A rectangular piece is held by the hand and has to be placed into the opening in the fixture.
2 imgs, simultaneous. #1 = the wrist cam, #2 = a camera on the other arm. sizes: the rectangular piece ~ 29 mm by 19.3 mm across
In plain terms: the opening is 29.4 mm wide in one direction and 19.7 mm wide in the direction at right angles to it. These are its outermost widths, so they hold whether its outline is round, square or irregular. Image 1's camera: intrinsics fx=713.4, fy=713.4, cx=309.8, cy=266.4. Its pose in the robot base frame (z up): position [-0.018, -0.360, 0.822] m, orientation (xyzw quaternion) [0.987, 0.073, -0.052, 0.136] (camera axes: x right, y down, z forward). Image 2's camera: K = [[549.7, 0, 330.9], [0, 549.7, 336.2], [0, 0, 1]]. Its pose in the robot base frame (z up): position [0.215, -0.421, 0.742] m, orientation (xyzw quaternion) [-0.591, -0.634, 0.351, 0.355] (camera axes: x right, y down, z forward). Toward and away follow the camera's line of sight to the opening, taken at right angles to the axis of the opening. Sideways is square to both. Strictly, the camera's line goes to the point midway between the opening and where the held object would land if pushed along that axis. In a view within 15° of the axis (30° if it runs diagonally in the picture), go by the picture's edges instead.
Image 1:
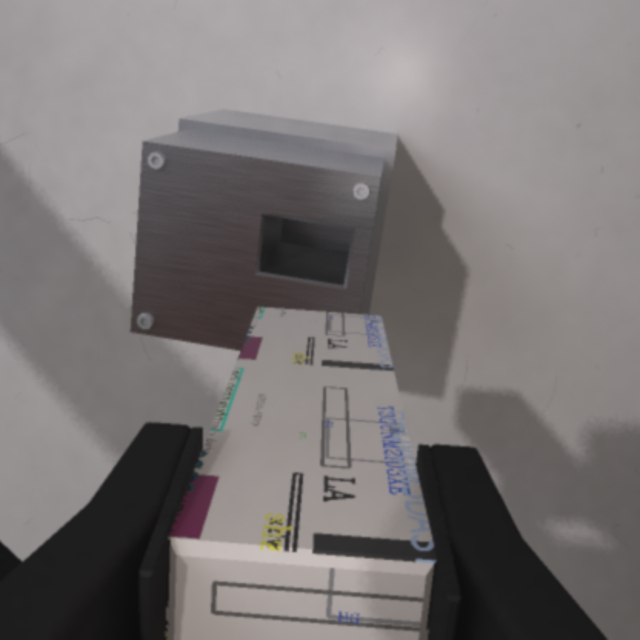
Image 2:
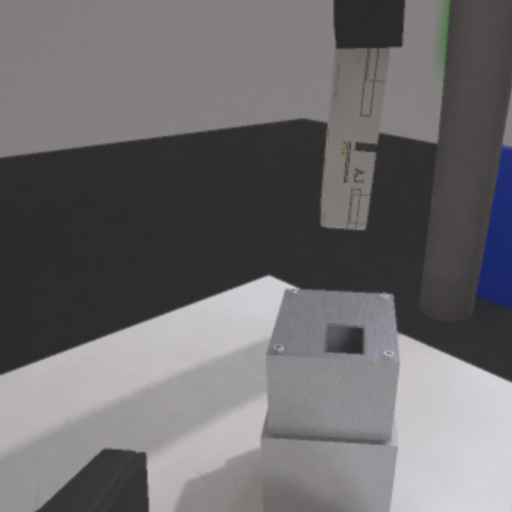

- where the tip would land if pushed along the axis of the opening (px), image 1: [341, 269]
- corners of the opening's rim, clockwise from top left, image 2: [328, 324], [363, 326], [363, 353], [325, 351]
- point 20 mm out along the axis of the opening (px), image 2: [346, 304]
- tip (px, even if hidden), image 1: [316, 349]

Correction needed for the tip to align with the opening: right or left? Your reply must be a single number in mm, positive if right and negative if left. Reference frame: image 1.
-14

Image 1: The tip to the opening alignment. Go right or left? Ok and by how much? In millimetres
14 mm left

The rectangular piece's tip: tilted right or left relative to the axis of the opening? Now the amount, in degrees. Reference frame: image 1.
3.8° left

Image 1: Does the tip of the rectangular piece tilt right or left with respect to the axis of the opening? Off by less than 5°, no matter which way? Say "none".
none

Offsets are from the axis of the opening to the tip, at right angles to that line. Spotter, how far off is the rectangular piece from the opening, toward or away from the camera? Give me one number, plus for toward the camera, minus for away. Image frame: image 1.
-1 mm

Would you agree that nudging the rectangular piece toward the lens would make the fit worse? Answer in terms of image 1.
No

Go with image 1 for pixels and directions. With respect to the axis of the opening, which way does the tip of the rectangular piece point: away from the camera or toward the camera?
away
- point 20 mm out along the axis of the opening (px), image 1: [295, 266]
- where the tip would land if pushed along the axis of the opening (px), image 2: [335, 350]
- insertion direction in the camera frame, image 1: [0.12, -0.26, 0.96]
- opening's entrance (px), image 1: [304, 251]
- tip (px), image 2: [342, 216]
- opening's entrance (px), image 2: [344, 338]
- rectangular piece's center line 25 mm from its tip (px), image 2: [348, 161]
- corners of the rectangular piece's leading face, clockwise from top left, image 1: [263, 310], [375, 319], [369, 386], [259, 378]

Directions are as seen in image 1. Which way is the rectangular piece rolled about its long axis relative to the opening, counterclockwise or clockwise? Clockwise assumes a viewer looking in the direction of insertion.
counterclockwise

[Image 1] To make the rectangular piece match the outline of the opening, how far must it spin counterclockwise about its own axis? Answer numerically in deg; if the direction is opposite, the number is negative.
-3.8

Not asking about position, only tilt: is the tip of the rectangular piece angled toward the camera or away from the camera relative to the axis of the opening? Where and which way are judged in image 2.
away

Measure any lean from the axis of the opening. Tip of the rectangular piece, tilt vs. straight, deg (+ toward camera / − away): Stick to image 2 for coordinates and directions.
-4.8°
